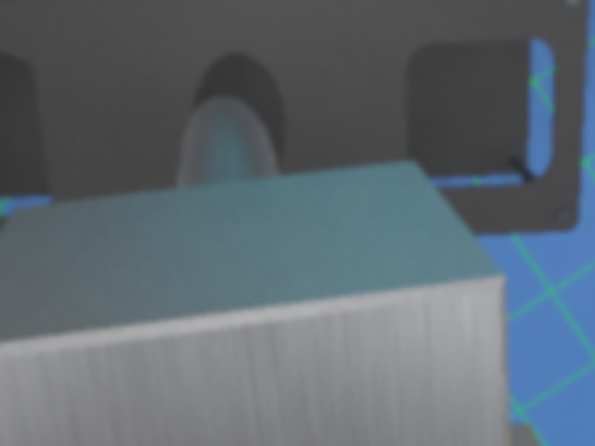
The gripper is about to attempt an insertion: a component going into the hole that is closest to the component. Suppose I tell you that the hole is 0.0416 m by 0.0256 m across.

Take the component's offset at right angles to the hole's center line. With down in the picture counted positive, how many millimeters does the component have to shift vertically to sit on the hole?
-4.8 mm
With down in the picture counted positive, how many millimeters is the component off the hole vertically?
4.8 mm
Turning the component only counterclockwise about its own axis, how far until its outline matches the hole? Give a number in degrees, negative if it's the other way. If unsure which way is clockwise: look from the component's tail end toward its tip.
-3
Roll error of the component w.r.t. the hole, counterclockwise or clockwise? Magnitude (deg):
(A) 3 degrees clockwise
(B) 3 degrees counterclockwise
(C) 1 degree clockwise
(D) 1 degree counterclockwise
B
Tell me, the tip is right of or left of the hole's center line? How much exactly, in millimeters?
Left, 0.8 mm
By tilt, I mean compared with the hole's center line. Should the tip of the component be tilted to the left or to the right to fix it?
The tip should be tilted to the right.
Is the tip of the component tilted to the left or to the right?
The tip is tilted to the left.
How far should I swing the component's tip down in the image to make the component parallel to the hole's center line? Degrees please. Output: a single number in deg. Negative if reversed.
1
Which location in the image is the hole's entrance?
[239, 125]
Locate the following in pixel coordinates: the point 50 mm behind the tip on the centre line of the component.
[233, 236]
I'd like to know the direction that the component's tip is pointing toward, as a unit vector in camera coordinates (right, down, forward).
[-0.14, -0.29, 0.95]
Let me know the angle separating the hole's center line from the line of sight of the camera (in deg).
13 degrees
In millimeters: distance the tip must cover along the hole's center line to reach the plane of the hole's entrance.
Hard to tell when looking along the axis: roughly 8 to 36 mm. A look from the side would settle it.
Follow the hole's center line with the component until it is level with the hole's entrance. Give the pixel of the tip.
[237, 141]
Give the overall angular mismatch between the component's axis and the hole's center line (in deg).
5 degrees
